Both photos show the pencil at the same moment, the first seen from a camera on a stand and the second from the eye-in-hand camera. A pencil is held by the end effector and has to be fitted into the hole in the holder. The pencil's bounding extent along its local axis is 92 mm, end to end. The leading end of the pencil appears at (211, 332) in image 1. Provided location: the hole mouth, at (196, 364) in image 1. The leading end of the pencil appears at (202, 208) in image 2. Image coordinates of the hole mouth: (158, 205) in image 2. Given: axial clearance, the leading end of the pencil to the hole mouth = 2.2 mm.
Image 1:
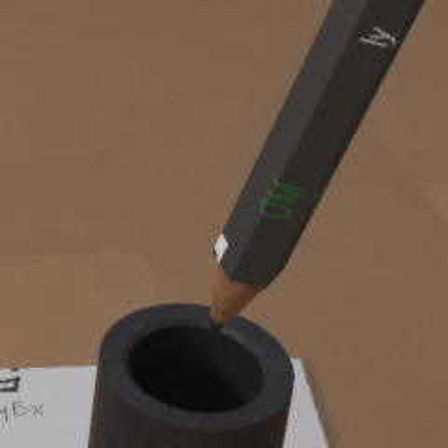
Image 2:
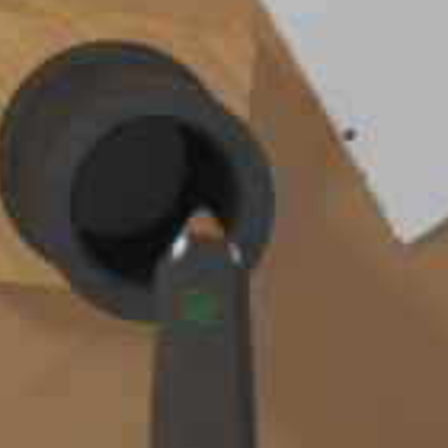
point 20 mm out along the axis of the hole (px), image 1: (215, 231)

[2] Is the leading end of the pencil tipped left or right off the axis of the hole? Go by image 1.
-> left

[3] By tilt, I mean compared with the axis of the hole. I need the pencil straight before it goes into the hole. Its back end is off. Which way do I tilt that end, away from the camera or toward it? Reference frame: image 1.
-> Away from the camera.
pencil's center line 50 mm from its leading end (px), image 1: (349, 59)

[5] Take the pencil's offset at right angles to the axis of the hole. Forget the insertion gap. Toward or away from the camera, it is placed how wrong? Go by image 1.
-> Too far away from the camera

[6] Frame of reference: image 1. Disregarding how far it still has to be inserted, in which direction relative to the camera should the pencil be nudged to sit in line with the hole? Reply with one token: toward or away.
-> toward
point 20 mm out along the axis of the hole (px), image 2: (190, 237)
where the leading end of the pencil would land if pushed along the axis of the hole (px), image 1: (209, 346)
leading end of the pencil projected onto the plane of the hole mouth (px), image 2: (198, 205)
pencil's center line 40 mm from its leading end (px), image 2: (203, 401)
